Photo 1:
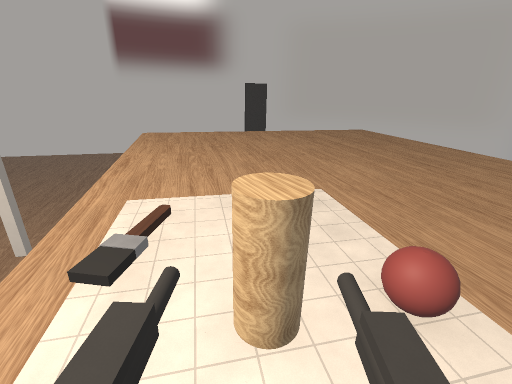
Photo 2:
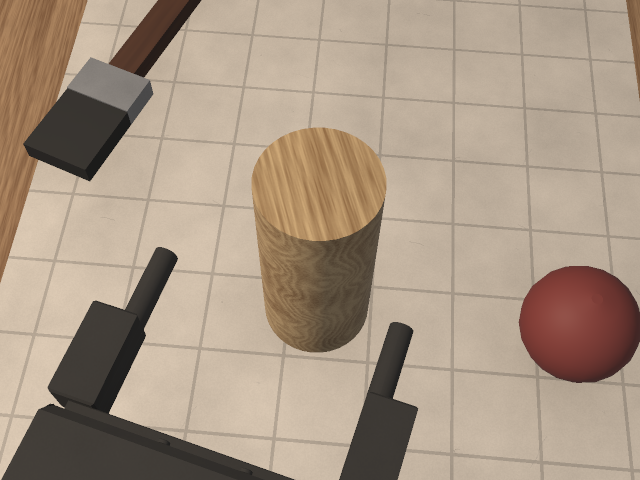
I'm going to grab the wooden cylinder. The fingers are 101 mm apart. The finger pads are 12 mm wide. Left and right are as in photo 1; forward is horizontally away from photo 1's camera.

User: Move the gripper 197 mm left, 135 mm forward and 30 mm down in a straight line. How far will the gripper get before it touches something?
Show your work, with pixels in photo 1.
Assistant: Path of the gripper's tip: (258, 276) to (88, 217)
Height above the table: 64 mm to 34 mm
After 24 mm, a finger hits the wooden cylinder at (303, 270).
Answer: About 24 mm
